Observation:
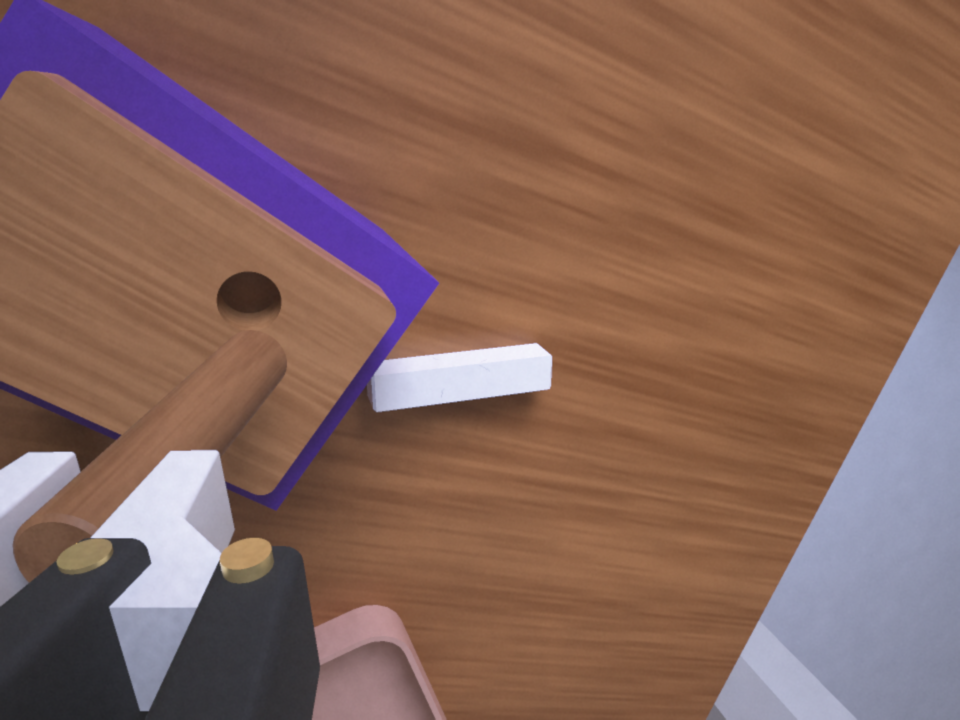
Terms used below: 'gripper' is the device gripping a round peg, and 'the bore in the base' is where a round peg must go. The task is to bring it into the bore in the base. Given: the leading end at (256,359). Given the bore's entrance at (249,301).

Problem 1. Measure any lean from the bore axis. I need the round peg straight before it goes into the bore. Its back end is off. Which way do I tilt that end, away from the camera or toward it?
Toward the camera.

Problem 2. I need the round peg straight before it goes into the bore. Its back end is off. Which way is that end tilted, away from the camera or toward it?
Away from the camera.

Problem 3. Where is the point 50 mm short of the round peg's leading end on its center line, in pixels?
(121,502)

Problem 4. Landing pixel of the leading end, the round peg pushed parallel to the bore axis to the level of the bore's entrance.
(255,338)

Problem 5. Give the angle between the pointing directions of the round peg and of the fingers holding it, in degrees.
0 degrees

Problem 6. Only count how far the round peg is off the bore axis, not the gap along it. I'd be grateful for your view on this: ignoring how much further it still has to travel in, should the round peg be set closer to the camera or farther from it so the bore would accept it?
closer

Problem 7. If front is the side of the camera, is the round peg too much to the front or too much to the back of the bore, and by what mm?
Too much to the back, 8 mm.

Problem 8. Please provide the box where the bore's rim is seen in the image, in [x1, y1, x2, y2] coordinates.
[216, 271, 281, 330]

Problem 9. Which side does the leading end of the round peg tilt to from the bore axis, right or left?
Right

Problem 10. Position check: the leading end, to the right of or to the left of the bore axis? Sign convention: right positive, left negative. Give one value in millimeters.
1

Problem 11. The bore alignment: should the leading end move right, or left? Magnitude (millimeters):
Left, 1 mm

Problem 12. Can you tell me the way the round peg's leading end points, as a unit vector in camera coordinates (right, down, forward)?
[0.04, -0.37, 0.93]
